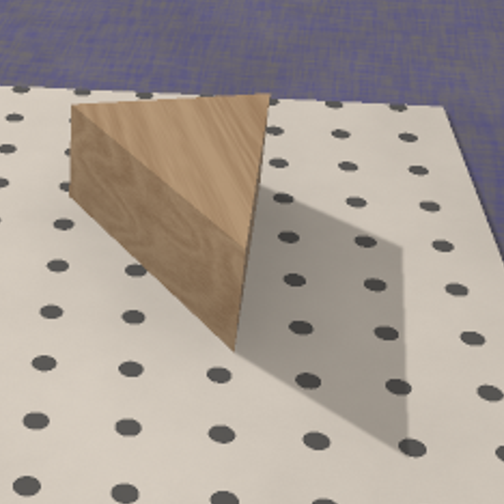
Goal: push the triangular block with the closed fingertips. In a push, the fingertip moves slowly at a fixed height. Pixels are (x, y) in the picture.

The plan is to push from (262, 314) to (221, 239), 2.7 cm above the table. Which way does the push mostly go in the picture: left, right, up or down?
up

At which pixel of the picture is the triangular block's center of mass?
(189, 191)

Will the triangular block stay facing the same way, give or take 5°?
Yes
